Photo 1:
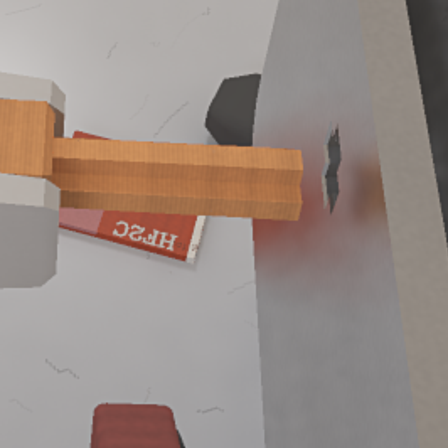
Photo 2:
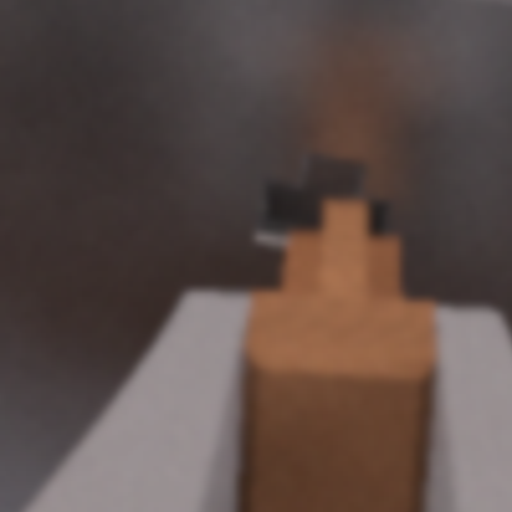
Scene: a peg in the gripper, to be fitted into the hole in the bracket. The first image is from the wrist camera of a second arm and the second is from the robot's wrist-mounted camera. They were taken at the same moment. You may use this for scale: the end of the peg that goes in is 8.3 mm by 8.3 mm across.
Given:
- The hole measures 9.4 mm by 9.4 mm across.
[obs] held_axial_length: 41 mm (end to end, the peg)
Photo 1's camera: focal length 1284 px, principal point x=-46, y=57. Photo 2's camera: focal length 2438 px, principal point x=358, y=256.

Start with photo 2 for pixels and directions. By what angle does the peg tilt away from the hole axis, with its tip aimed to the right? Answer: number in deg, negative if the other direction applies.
-0.5
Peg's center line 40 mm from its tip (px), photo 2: x=335, y=443
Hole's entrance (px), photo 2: x=324, y=220
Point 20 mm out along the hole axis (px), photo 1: x=155, y=157
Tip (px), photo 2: x=342, y=254
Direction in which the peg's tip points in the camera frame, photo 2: [0.01, -0.28, 0.96]
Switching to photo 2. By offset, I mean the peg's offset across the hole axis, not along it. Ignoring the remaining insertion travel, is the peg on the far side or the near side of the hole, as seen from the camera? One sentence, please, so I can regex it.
It is on the far side.
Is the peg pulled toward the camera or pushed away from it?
pushed
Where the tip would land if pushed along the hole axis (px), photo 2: x=343, y=240
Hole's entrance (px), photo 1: x=331, y=167
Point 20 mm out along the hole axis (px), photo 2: x=316, y=297
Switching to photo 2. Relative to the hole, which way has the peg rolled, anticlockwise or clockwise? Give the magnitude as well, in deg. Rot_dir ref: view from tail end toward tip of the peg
Anticlockwise, 6.6 degrees
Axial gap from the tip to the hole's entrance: 3.8 mm
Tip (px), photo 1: x=296, y=184
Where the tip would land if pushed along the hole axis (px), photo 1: x=330, y=186
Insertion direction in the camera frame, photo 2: [0.01, -0.28, 0.96]
